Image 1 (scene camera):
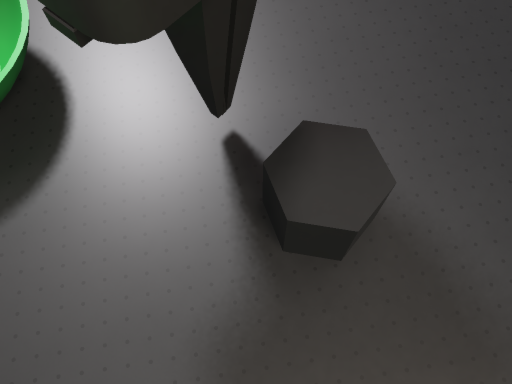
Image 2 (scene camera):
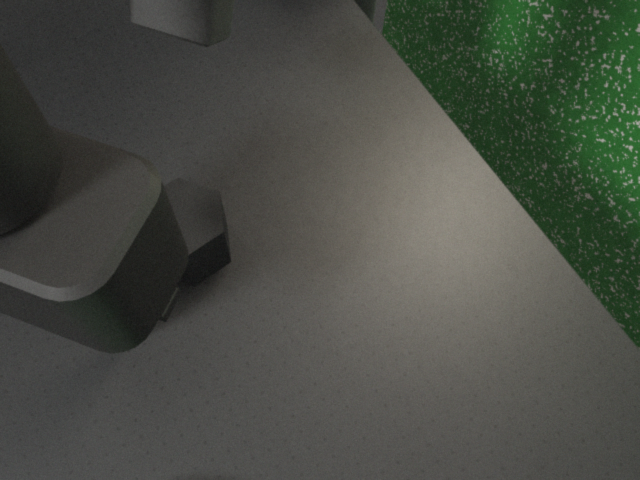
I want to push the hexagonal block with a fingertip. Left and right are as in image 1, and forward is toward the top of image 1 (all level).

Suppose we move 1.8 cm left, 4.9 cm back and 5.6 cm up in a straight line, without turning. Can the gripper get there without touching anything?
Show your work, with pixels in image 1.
Path of the gripper's tip: (221, 111) to (138, 136)
Height above the table: 0.9 cm to 6.5 cm
Nothing is in the way.
Answer: Yes.
